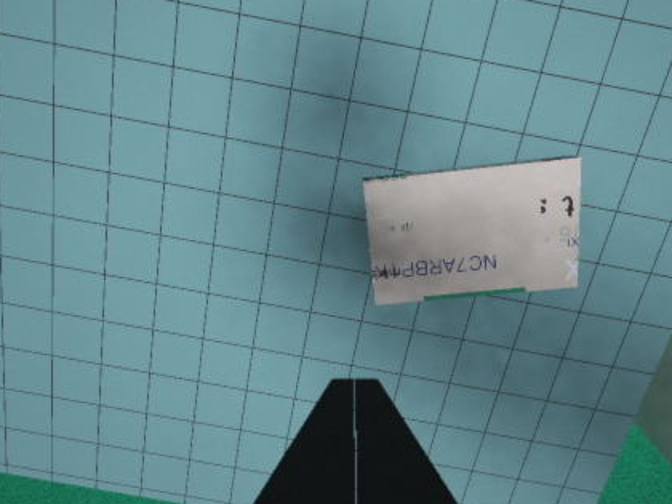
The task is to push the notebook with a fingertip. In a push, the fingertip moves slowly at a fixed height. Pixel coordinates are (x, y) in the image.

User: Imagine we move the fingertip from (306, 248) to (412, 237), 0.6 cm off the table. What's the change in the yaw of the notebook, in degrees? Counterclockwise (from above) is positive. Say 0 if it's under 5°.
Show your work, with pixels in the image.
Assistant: In the image, it goes mostly right.
The center of mass is at (470, 232).
The push's line passes through the center of mass.
Pushing right, through the center of mass, slides it with almost no turn.
Answer: 0
